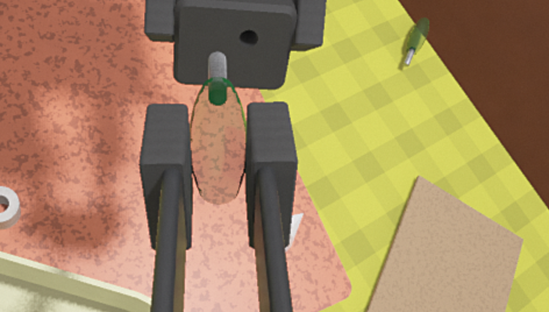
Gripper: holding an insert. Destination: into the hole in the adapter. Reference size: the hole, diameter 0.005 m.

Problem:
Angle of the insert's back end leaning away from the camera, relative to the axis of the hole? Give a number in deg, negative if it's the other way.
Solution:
-1

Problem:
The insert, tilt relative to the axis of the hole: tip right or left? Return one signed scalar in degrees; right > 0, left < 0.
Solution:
0

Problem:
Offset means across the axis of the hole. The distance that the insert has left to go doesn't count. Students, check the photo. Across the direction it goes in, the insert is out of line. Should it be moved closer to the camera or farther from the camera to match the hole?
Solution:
Closer
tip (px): [217, 59]
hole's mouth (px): [248, 38]
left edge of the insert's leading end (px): [208, 60]
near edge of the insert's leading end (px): [216, 51]
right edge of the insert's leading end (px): [226, 58]
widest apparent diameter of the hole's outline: 19 px
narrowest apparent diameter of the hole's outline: 17 px
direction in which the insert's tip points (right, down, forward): [-0.02, -0.65, 0.76]
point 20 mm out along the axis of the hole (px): [253, 81]
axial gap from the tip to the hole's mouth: 7.9 mm
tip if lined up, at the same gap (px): [250, 54]
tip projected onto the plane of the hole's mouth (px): [216, 43]
